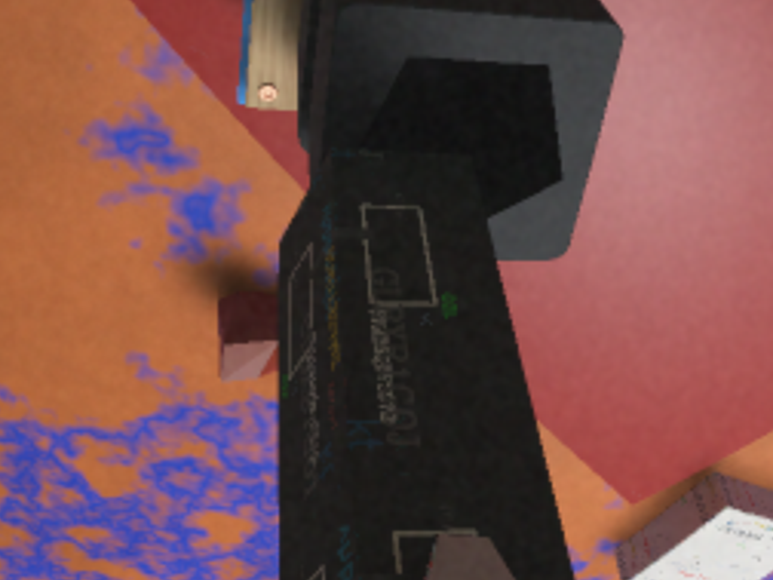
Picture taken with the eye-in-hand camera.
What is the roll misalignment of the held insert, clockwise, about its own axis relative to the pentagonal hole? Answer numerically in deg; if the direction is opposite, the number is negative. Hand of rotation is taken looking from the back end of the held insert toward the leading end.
0
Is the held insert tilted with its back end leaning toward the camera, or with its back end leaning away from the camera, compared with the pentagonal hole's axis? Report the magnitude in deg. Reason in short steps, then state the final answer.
If it were straight, the held insert would be seen about 37° from end-on
It's seen about 43° from end-on
Its back end leans 43 - 37 = 6° away from the camera, so its leading end points toward the camera
Answer: 6 deg away
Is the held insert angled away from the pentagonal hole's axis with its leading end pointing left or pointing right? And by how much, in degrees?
2 deg right
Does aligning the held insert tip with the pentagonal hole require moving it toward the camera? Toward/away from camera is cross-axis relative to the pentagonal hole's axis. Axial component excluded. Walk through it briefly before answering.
Leading end at (389, 223), pentagonal hole at (463, 146)
Gap along the axis ≈ 3.2 mm
Pushed straight in, it lands at (387, 212)
Its miss has a component of 47.3 px away from the camera
Scale that way ≈ 4.68 px/mm
Offset = 47.3 / 4.68 = 10.1 mm
Answer: Yes
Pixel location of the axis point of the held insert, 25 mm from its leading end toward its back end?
(402, 331)
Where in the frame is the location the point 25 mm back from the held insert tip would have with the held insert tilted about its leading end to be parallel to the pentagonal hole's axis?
(405, 320)
